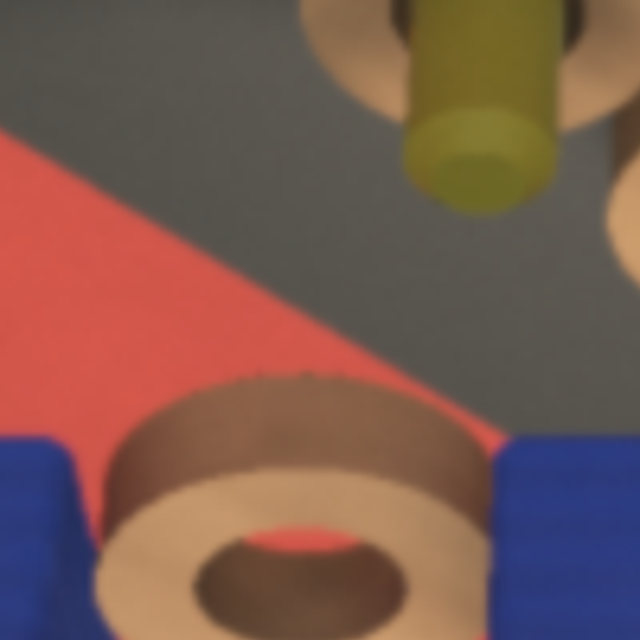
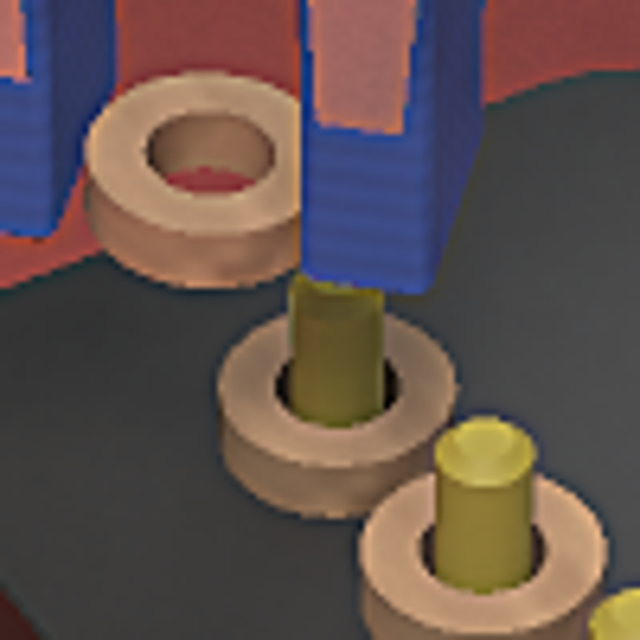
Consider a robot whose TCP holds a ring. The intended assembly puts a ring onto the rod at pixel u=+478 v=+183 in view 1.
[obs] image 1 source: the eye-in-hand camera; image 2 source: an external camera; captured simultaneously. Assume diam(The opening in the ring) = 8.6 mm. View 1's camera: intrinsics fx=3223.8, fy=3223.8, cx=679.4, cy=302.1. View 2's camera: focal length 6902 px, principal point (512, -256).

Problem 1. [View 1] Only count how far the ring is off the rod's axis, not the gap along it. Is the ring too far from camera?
Yes

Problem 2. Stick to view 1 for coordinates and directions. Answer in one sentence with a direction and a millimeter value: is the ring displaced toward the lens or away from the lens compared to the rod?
It is displaced 8 mm away from the lens.

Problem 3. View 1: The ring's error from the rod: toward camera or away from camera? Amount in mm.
Away from camera, 8 mm.

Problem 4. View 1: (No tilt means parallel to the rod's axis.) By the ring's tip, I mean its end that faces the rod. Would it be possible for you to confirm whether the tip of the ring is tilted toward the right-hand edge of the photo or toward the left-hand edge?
It is tilted toward the left-hand edge.

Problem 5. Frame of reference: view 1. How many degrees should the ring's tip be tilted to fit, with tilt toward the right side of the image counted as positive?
3.1°

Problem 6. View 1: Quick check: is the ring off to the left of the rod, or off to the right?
It's off to the left.

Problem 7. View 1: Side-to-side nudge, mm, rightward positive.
6 mm
